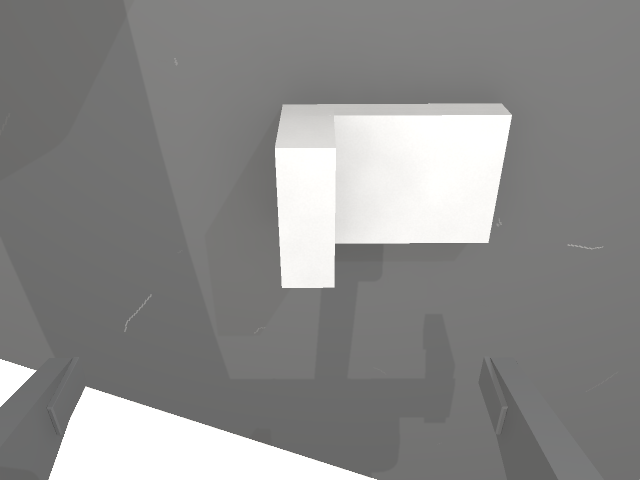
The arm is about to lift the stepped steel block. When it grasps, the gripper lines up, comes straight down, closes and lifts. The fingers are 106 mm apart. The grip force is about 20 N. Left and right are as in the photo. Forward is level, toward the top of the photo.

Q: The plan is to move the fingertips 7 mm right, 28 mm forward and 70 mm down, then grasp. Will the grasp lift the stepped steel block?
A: Yes.

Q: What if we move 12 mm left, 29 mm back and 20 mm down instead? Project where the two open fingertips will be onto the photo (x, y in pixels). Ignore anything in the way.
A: [91, 389] and [415, 389]

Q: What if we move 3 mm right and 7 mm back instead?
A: [99, 389] and [485, 389]

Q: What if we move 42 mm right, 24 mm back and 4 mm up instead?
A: [245, 441] and [618, 440]

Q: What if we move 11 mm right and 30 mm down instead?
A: [155, 299] and [492, 299]

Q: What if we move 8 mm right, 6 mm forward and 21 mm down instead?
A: [132, 302] and [491, 302]

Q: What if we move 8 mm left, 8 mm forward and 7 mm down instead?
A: [55, 329] and [448, 329]

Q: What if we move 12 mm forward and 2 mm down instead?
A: [75, 330] and [486, 329]
